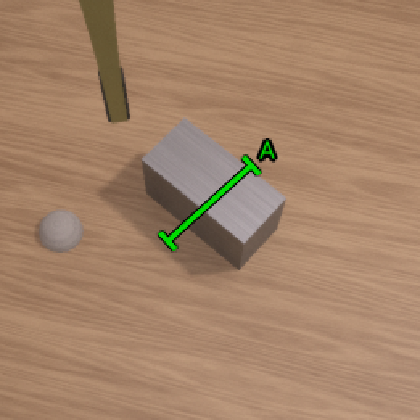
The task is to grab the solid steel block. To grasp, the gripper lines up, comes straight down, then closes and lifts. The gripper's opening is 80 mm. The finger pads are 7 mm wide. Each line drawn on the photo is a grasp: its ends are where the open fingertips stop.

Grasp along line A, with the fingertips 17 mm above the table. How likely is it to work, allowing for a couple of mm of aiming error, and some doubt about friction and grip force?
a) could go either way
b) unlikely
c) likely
c
